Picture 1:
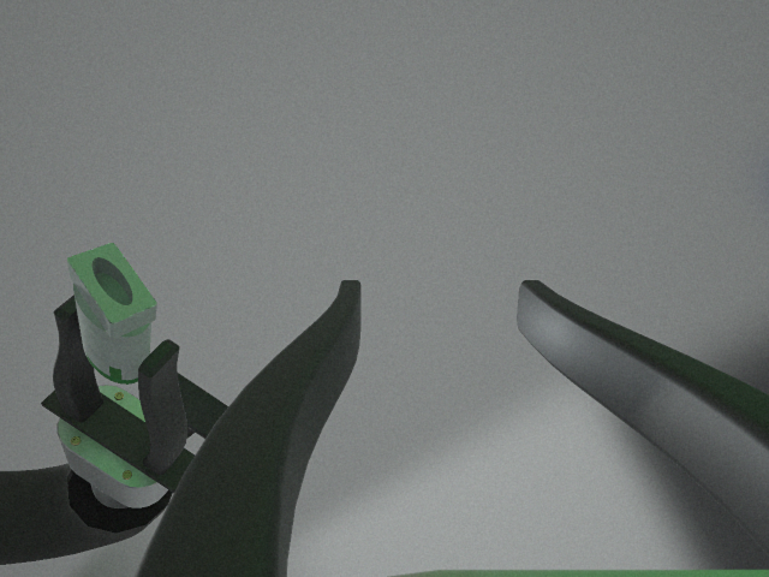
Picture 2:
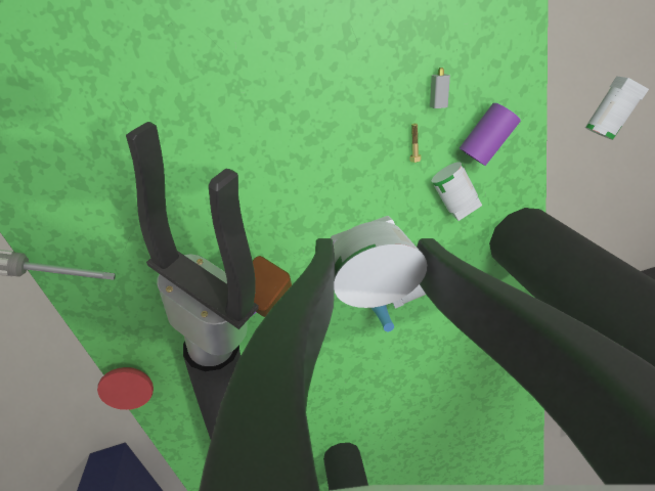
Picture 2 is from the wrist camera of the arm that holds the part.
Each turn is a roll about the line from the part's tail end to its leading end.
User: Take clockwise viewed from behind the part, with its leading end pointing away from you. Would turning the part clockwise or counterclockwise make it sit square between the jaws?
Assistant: Clockwise
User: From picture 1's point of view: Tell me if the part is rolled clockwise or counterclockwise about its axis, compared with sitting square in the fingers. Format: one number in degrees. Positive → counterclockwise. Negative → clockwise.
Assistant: -20
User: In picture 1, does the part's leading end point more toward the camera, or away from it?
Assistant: Toward
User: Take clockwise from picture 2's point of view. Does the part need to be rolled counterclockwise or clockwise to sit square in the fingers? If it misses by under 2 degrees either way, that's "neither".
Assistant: Clockwise
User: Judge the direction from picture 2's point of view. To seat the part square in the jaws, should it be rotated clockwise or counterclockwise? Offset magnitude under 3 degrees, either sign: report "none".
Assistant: Clockwise
